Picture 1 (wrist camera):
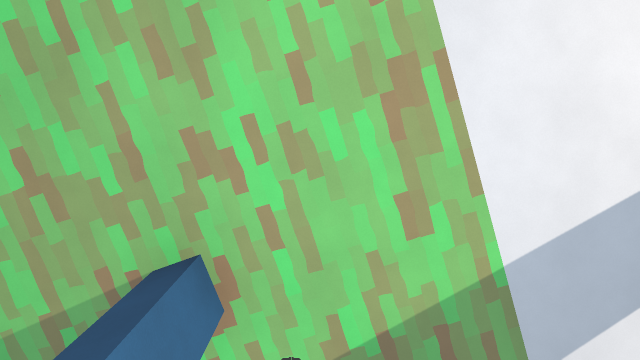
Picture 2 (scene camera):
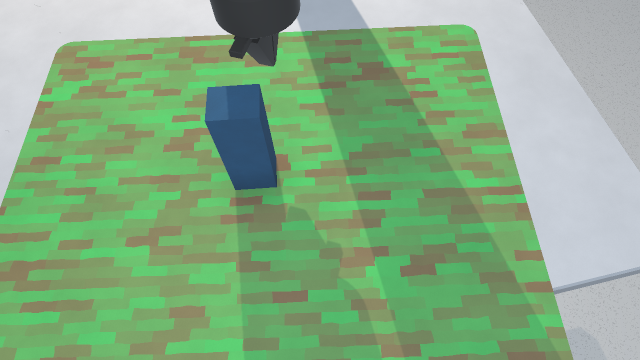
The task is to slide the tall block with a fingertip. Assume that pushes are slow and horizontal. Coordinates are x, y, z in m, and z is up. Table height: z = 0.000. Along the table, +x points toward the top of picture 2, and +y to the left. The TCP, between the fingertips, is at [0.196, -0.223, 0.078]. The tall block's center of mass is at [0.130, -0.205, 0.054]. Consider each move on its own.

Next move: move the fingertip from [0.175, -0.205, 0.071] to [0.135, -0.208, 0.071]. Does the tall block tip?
Yes

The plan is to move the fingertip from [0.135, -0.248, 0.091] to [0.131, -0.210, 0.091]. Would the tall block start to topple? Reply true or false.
true

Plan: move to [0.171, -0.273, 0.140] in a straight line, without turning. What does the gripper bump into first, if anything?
Nothing
